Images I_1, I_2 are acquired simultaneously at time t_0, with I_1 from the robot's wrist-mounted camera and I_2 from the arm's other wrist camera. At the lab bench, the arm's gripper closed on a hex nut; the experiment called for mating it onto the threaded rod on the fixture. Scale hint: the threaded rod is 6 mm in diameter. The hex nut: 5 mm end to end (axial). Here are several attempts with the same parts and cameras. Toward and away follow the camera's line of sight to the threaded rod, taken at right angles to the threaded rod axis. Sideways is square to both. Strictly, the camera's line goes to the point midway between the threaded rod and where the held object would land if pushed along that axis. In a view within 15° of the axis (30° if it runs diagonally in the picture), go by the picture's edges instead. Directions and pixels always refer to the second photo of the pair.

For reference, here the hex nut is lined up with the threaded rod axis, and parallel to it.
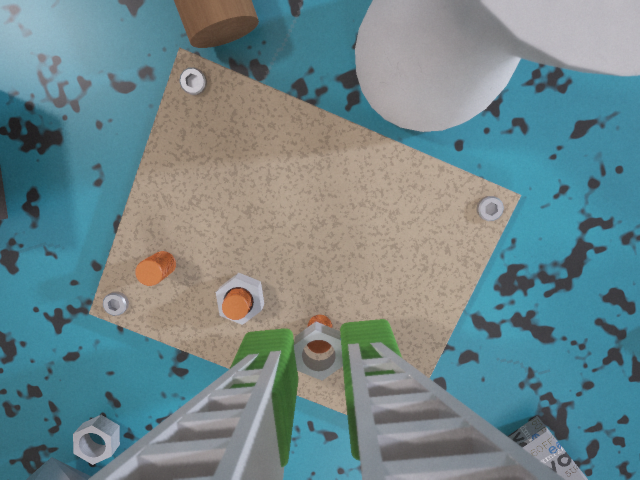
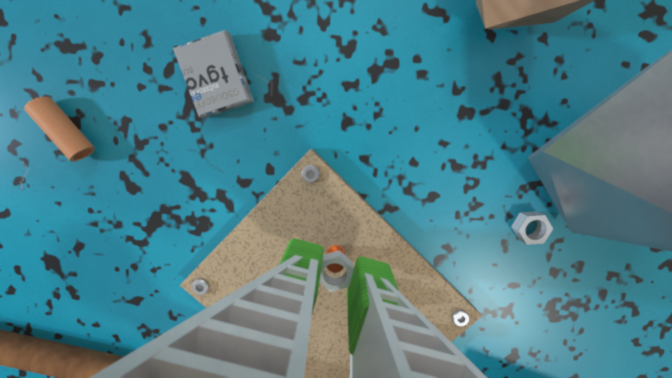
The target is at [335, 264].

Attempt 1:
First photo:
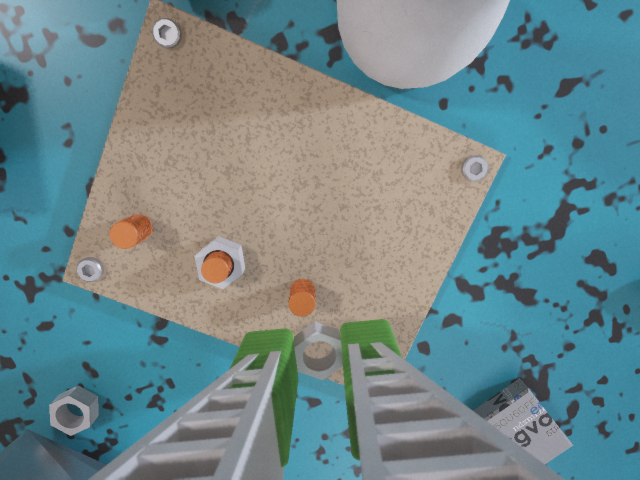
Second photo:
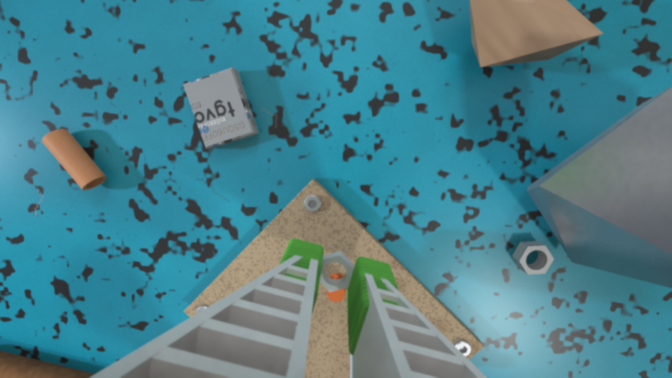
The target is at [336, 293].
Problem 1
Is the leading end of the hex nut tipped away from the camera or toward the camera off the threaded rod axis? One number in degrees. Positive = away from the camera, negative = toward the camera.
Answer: 3.2
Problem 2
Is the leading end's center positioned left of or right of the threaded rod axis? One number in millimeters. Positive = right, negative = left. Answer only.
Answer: -0.8
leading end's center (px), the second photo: [335, 268]
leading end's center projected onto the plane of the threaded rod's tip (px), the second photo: [335, 265]
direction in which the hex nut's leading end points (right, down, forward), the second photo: [0.06, -0.08, 0.99]

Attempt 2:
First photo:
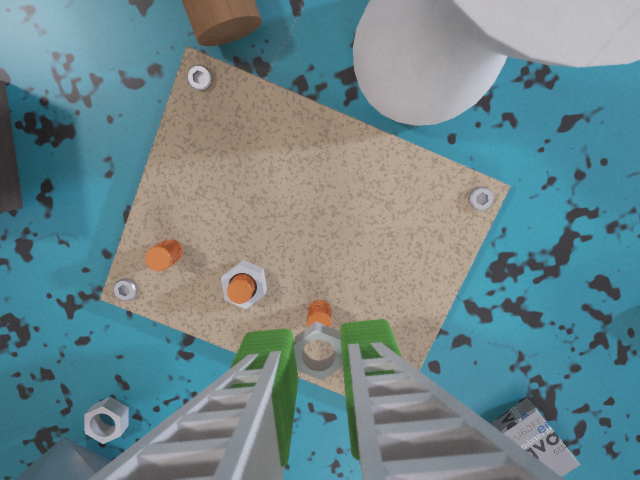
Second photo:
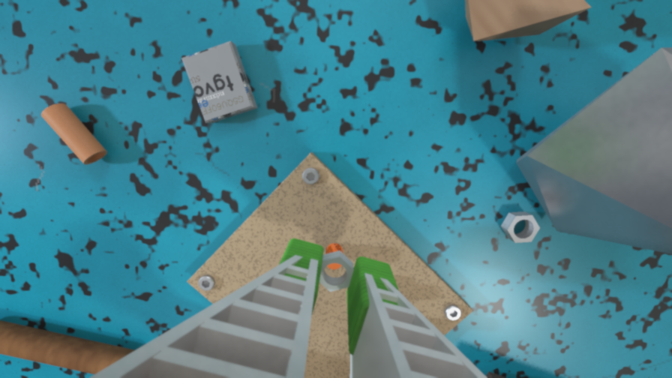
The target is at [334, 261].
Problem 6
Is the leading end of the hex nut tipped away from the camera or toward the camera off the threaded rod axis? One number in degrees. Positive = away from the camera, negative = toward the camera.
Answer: -0.3
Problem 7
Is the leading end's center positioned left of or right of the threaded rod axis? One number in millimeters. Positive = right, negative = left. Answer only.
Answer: 0.4
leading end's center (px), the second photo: [335, 267]
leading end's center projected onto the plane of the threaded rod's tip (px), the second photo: [335, 256]
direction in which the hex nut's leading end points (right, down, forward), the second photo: [0.02, -0.19, 0.98]

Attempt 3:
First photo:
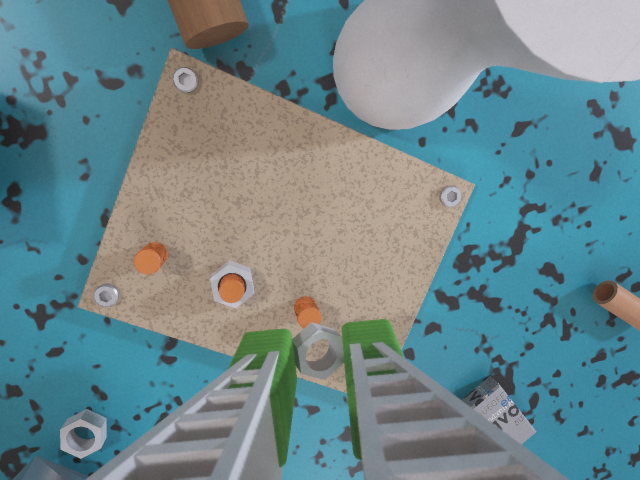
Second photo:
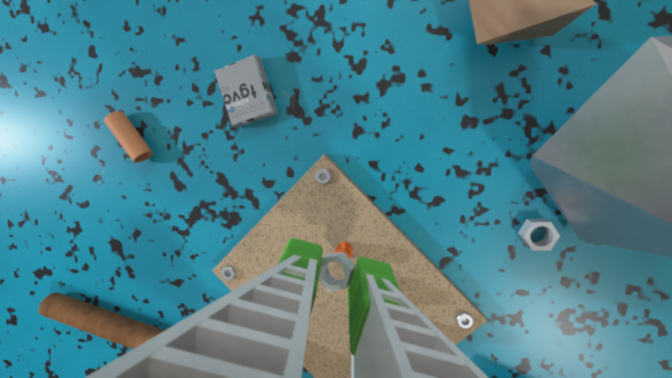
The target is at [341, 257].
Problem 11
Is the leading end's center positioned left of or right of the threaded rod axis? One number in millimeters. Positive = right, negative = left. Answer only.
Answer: 0.7
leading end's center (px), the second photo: [338, 268]
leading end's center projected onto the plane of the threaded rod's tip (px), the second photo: [344, 254]
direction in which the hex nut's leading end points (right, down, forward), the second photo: [0.33, -0.07, 0.94]
